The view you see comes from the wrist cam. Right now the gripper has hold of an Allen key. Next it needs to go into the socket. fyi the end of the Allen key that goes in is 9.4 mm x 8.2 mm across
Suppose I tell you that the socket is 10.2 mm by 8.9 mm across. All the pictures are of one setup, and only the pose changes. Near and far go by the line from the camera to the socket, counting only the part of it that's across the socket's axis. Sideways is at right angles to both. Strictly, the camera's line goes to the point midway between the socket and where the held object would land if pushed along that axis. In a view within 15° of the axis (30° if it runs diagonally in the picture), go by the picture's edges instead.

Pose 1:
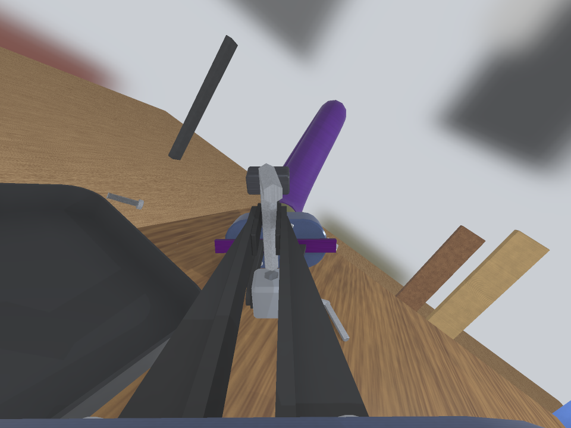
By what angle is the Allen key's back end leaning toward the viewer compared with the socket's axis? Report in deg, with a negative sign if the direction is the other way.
4
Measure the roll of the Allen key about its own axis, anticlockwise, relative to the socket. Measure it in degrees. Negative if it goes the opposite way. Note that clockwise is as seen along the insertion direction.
10
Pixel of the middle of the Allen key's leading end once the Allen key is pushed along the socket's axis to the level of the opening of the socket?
[271, 273]
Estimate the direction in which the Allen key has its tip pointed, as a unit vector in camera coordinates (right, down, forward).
[0.00, 0.86, 0.52]

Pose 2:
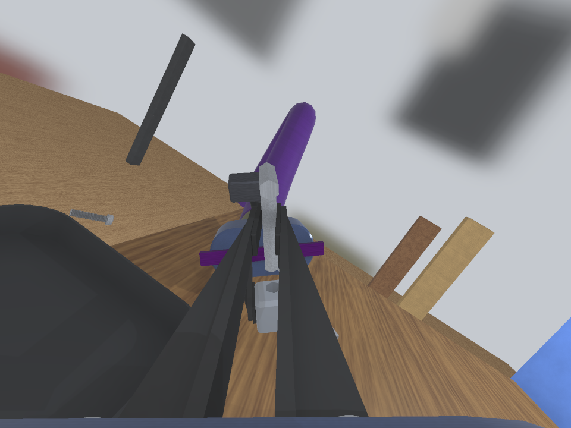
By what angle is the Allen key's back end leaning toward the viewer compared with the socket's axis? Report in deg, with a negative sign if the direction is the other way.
2
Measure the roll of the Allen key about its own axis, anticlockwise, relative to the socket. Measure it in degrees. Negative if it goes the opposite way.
-2
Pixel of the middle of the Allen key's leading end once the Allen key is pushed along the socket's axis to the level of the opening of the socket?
[272, 280]
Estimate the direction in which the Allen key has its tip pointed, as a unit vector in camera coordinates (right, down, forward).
[0.01, 0.88, 0.47]

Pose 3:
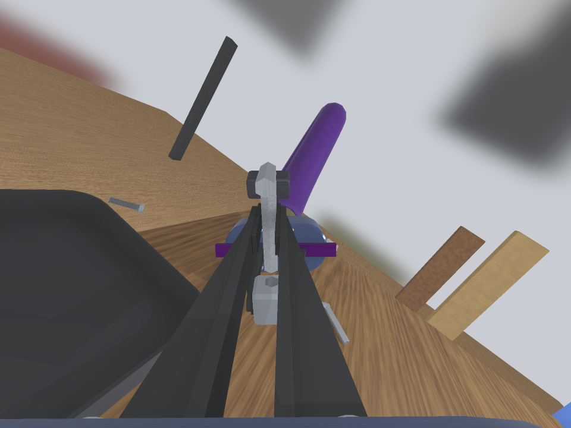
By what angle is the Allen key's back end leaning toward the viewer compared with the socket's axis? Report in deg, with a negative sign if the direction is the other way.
0
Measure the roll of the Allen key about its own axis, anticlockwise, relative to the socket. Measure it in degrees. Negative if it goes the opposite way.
0
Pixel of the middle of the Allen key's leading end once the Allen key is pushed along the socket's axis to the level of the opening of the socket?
[271, 281]
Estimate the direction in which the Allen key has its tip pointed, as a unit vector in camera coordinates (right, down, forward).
[0.00, 0.89, 0.45]

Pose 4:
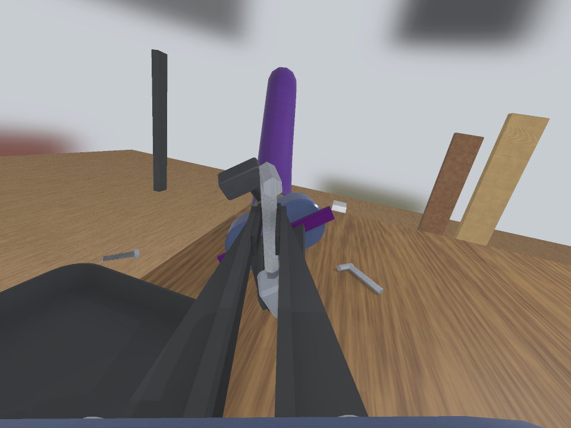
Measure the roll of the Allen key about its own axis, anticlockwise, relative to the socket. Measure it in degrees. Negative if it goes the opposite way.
-1
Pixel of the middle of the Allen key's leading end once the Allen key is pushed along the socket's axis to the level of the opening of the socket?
[272, 271]
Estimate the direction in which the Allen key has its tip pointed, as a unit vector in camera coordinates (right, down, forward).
[0.00, 0.89, 0.45]

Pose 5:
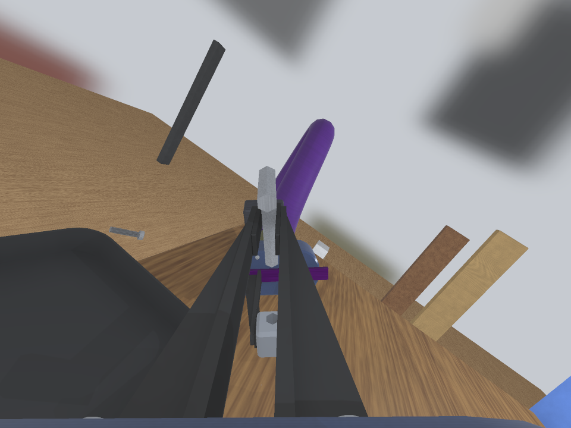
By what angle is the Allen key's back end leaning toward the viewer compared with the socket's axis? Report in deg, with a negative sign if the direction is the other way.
11
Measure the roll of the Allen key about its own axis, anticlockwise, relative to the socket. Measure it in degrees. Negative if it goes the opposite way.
0
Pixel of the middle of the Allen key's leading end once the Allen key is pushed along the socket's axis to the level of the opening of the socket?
[273, 313]
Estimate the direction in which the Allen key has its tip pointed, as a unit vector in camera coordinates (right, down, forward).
[0.00, 0.79, 0.61]

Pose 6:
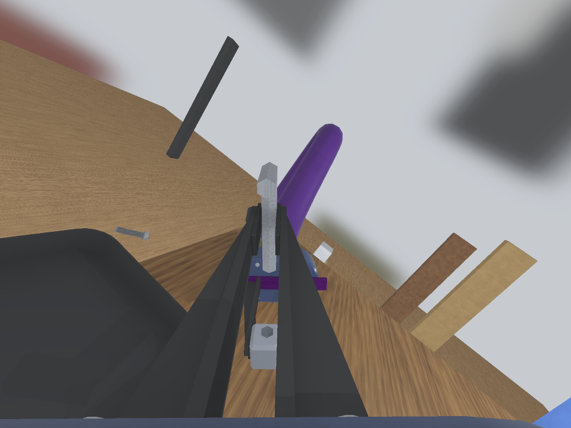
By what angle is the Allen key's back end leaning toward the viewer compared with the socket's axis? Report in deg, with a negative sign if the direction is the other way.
0
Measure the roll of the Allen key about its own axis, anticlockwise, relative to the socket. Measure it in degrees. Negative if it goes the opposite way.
0
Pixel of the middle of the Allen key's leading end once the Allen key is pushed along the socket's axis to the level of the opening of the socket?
[269, 331]
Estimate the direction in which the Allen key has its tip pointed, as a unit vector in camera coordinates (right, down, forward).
[-0.03, 0.89, 0.46]

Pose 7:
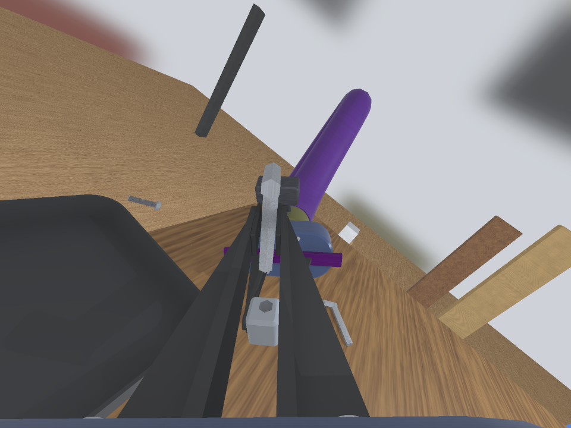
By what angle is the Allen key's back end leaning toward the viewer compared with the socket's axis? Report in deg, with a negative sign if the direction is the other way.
-4
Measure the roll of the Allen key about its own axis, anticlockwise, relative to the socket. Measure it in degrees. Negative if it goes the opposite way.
6
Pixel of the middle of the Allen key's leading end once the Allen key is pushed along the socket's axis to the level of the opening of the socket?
[267, 298]
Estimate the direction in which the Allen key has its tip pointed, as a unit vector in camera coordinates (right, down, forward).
[-0.10, 0.88, 0.46]

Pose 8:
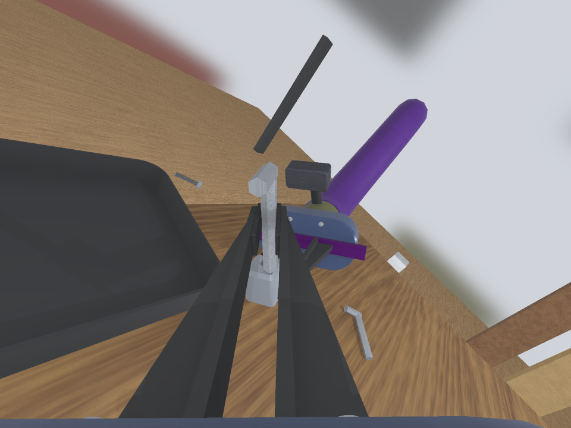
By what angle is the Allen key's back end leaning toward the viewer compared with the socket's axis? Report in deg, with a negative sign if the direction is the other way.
0
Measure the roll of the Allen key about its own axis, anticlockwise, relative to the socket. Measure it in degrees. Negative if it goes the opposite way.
10
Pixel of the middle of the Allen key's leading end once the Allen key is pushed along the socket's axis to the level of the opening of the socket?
[270, 269]
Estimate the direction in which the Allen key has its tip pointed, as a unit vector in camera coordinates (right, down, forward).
[-0.01, 0.89, 0.45]
